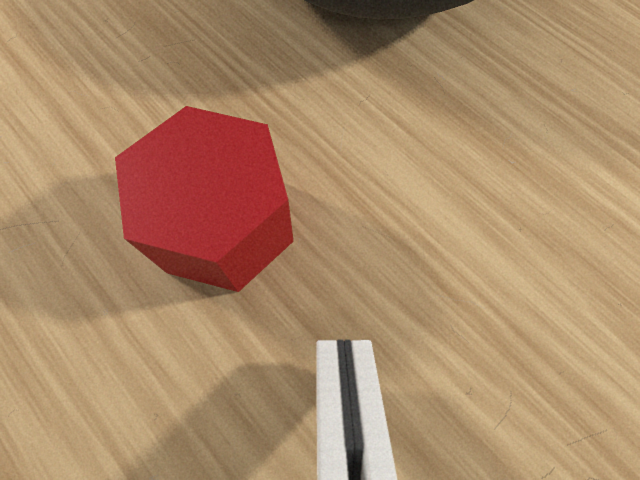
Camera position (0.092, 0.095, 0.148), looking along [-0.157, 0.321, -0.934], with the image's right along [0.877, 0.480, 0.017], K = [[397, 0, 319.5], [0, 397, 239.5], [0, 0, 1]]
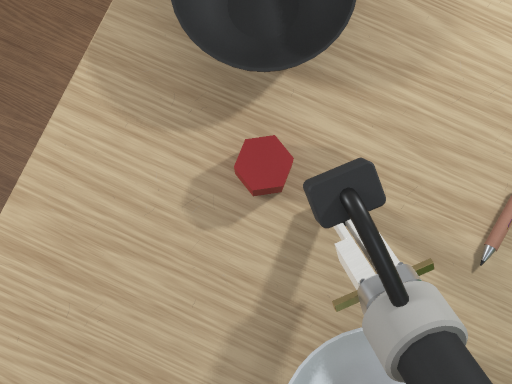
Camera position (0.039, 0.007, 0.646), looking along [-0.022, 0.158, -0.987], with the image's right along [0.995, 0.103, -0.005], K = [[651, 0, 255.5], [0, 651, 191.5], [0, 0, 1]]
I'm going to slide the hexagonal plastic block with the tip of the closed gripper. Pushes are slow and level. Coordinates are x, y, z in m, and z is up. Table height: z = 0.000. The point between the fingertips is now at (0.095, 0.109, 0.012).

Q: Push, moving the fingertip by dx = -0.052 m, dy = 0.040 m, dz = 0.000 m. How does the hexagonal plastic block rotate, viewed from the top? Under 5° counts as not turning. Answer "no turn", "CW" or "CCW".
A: CCW
